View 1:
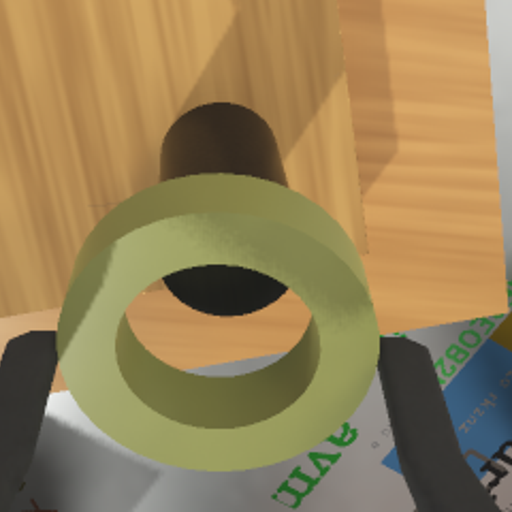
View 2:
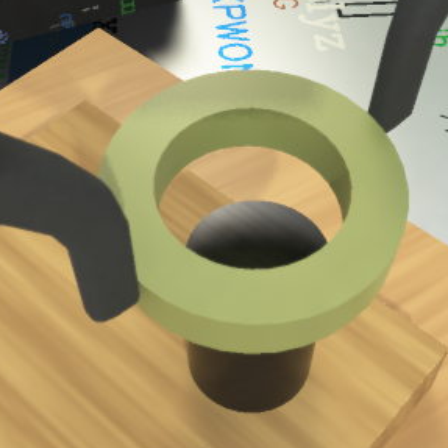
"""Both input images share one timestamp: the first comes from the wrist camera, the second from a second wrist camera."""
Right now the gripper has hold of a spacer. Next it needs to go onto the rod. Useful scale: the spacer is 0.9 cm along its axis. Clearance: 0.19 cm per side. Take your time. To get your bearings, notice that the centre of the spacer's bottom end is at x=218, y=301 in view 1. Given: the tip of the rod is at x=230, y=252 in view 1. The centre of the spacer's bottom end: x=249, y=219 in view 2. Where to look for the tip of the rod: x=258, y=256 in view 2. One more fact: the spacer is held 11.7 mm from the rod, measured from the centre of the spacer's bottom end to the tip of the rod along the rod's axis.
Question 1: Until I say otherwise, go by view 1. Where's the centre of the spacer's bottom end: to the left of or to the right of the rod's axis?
left

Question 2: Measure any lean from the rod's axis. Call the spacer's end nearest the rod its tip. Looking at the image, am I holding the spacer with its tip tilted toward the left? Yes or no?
No

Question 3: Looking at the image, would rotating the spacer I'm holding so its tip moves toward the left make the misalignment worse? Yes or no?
No

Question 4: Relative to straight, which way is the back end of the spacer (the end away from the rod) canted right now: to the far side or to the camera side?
Far side

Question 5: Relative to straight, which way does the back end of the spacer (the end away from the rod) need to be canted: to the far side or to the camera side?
Camera side

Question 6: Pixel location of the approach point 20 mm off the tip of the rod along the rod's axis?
x=240, y=341

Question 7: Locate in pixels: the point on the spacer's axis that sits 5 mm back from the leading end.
x=218, y=327

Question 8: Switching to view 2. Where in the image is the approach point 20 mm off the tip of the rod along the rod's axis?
x=265, y=173

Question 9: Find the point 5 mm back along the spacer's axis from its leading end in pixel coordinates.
x=251, y=199

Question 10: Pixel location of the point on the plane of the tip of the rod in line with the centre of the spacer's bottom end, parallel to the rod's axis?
x=246, y=265

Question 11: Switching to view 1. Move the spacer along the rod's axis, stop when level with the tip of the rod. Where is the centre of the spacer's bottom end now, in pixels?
x=214, y=253

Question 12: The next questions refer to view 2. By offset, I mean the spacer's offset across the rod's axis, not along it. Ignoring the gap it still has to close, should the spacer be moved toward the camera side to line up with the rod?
No

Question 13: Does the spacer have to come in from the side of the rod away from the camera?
No
